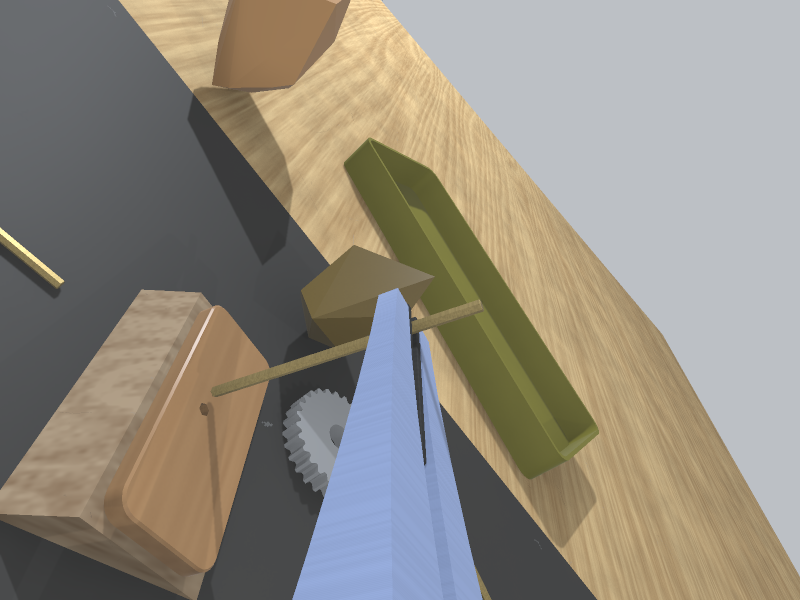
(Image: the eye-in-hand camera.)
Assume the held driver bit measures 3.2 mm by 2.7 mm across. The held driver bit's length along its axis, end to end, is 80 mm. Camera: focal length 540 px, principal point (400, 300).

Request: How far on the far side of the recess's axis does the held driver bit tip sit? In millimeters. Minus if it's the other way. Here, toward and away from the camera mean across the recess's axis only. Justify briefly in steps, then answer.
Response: Tip at (213, 392), recess at (204, 409)
Gap along the axis ≈ 1.7 mm
Pushed straight in, it lands at (208, 394)
Its miss has a component of 9.2 px to the far side
Scale that way ≈ 2.27 px/mm
Offset = 9.2 / 2.27 = 4.1 mm
=> +4.1
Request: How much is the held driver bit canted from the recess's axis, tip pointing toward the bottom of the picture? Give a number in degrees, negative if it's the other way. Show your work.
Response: Tip at (213, 392)
50 mm back along its center line: (370, 341)
If it were straight, that would be at (371, 337)
The difference has a component of 3.7 px toward the bottom of the picture
At about 3.86 px/mm, that's 3.7 / 3.86 = 1.0 mm
Its tail end leans asin(1.0 / 50) = 1° that way, so its tip points toward the top of the picture
=> -1
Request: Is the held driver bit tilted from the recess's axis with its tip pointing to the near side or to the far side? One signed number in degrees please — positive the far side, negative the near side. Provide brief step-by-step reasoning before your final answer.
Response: If it were straight, the held driver bit would be seen about 55° from end-on
It's seen about 53° from end-on
Its tail end leans 55 - 53 = 2° to the near side, so its tip points to the far side
=> +2
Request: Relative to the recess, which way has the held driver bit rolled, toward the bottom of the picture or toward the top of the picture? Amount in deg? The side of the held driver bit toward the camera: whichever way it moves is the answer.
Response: Can't tell exactly from this view: probably between 12° up and 20° down. I'd look again from closer, or from another side.
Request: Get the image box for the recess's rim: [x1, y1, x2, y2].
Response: [199, 403, 208, 415]
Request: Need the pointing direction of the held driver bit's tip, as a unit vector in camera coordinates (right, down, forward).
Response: [-0.91, 0.31, 0.28]
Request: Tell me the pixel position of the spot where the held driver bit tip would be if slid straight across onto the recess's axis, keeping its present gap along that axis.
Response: (209, 407)
